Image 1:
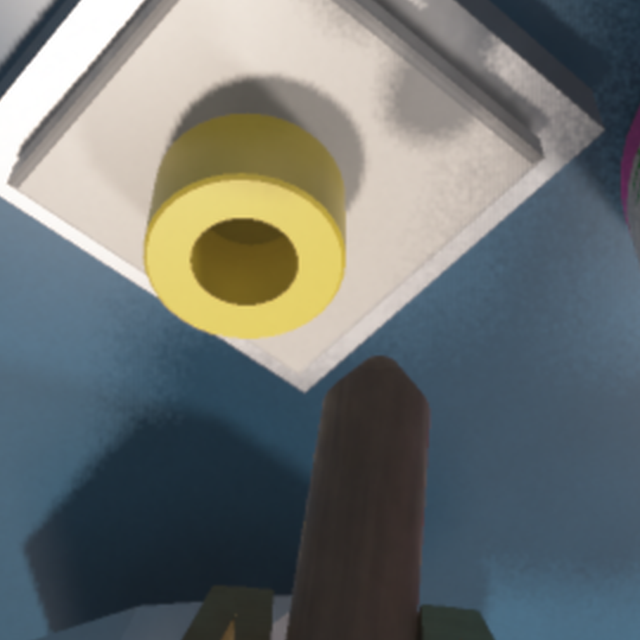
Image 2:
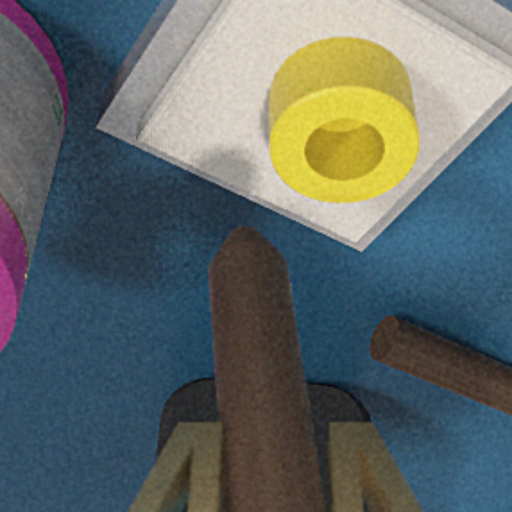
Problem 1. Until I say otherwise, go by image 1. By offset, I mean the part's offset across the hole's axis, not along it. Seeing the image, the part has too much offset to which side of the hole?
The right
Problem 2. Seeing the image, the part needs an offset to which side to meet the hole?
The left
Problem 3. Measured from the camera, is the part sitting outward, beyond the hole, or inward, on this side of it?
Outward
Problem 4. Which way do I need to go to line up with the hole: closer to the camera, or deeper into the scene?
Closer to the camera.
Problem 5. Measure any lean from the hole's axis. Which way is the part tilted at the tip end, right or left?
Right
